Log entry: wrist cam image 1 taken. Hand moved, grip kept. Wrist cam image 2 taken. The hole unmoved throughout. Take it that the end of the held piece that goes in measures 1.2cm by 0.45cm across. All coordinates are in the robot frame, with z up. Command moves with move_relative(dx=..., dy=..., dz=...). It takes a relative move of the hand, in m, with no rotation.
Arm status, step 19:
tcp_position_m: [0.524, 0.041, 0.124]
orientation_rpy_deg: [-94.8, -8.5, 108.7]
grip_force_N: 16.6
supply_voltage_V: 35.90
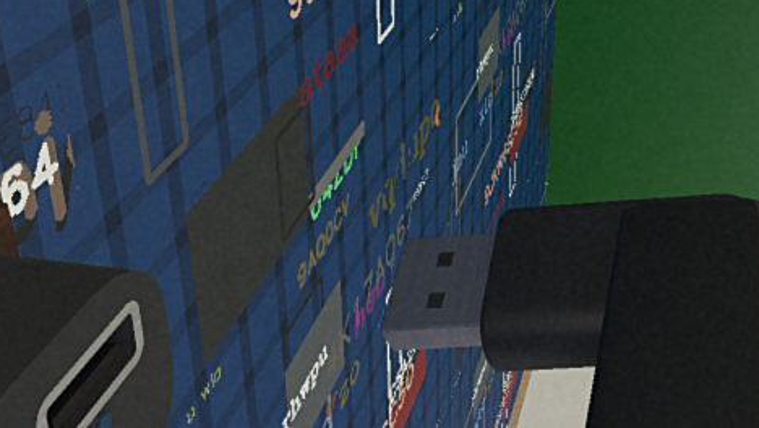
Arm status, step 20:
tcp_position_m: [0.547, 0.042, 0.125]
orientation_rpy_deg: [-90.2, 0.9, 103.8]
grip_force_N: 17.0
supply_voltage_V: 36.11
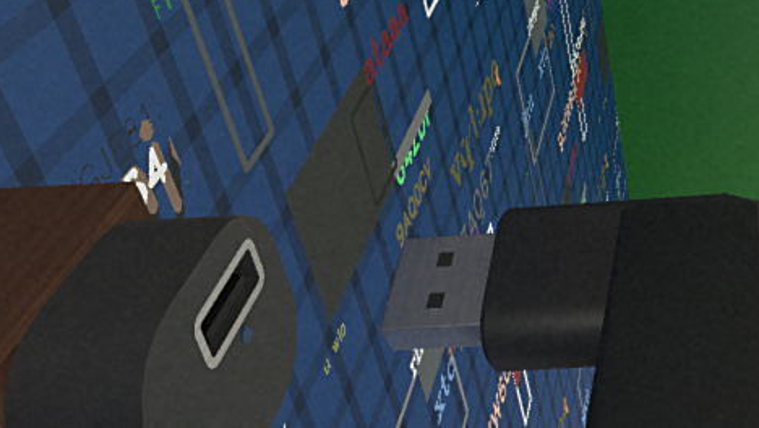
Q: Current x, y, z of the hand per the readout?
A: [0.547, 0.042, 0.125]

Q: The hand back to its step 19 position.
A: move_relative(dx=-0.023, dy=-0.001, dz=-0.001)

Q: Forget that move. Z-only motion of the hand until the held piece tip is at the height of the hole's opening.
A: move_relative(dx=0.000, dy=0.000, dz=-0.020)
